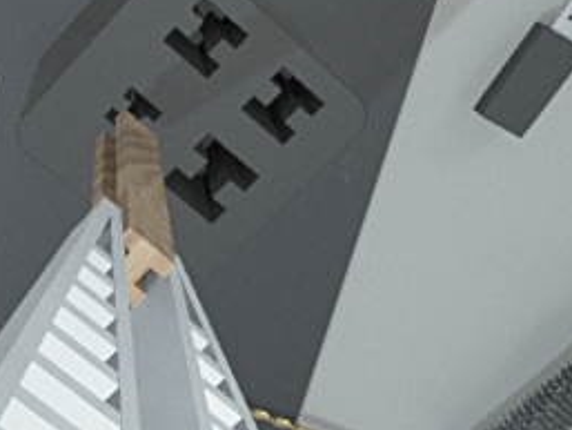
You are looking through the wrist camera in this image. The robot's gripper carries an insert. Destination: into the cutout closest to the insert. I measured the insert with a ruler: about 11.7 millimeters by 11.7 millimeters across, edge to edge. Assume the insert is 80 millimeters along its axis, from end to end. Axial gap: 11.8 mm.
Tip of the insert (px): (126, 137)
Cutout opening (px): (133, 114)
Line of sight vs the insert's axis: 18°
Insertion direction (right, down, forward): [0.01, -0.32, 0.95]
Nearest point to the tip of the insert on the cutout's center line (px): (133, 128)
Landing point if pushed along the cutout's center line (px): (126, 123)
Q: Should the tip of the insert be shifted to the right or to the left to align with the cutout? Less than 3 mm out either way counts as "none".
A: none
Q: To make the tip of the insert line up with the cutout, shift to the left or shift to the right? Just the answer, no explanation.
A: Right
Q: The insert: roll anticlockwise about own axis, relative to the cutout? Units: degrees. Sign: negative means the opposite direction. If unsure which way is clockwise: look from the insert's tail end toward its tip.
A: 0
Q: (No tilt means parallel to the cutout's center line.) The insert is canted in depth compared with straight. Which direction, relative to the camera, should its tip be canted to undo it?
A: Toward the camera
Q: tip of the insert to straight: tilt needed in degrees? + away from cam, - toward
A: -3°
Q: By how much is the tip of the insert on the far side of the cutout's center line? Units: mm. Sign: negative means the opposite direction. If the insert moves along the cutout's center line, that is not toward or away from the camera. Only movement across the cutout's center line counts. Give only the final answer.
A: 2.4
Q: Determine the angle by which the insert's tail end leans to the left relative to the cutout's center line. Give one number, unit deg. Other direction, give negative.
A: -1
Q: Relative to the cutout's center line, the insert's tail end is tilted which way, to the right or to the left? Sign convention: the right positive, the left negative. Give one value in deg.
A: 1
